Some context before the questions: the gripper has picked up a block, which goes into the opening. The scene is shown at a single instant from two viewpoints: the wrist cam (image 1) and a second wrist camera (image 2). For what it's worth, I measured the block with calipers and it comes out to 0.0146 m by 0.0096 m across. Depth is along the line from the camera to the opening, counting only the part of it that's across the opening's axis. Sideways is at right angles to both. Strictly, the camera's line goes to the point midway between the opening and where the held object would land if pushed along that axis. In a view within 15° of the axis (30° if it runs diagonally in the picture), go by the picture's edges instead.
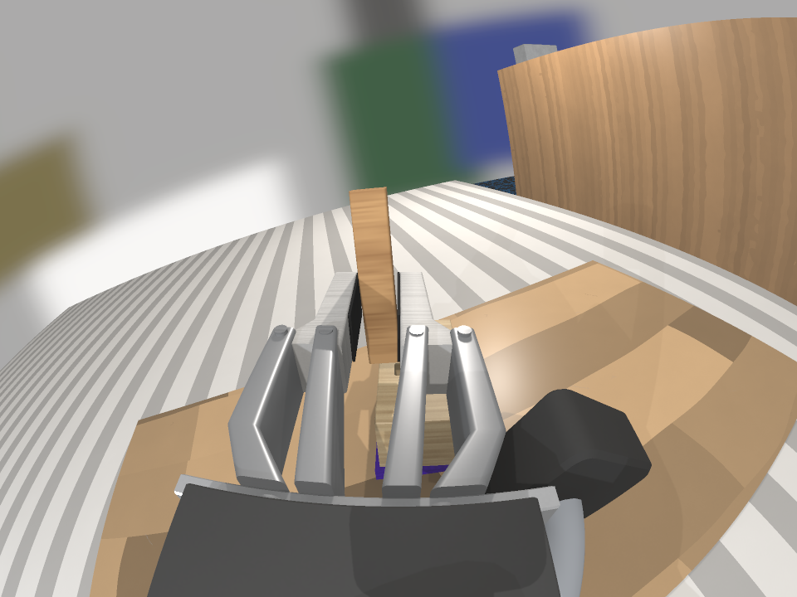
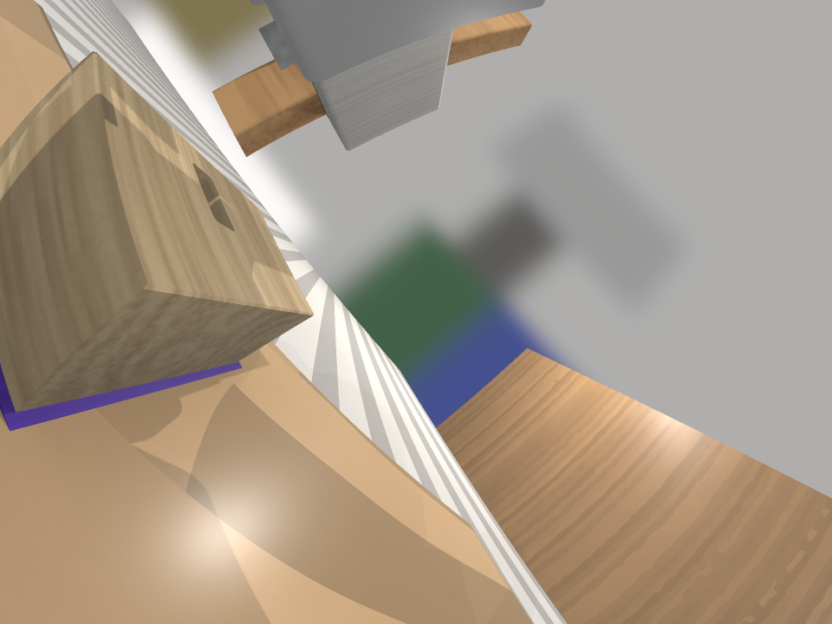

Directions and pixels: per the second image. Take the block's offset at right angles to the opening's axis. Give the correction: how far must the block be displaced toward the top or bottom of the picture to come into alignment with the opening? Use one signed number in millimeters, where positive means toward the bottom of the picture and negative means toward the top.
+11.6 mm
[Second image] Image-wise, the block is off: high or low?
High
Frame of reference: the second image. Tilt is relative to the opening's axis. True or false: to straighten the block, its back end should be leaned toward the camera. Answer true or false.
true
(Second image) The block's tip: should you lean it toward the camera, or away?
away
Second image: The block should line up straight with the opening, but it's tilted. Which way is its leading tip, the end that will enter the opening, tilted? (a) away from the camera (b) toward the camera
b
